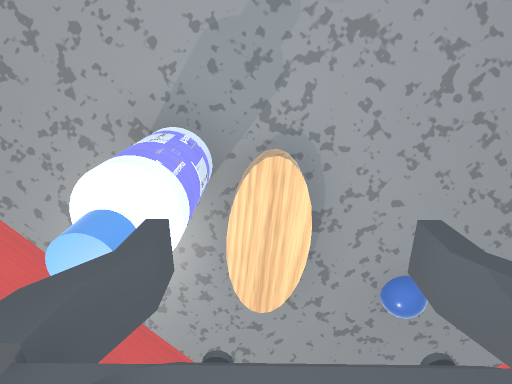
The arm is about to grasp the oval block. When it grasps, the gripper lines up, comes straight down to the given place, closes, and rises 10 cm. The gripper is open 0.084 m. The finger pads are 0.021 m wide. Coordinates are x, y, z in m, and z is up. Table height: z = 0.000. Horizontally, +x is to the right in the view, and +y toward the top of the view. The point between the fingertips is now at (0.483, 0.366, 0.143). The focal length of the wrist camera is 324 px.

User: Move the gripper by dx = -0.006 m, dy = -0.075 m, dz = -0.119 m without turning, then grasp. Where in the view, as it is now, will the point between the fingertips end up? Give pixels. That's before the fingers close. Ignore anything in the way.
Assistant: (267, 252)

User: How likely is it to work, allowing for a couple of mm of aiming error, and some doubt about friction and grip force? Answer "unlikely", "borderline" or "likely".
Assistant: unlikely
